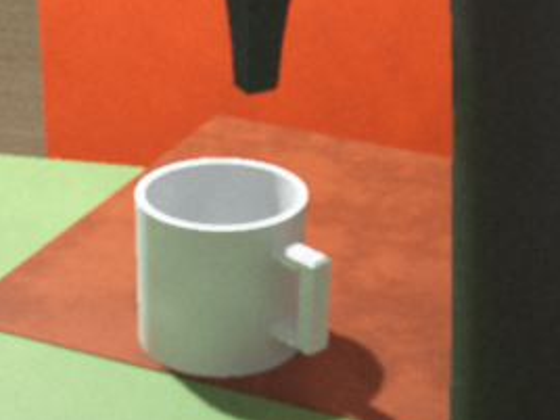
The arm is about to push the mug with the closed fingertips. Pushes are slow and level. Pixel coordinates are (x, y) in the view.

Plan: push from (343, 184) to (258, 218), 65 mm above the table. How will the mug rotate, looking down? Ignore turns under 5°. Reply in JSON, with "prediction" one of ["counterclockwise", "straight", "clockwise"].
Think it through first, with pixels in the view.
In the view, it goes mostly left.
The center of mass is at (228, 281). Projected to the push's height, it's at (229, 227).
The push's line passes through the center of mass.
Pushing left, through the center of mass, slides it with almost no turn.
Answer: {"prediction": "straight"}
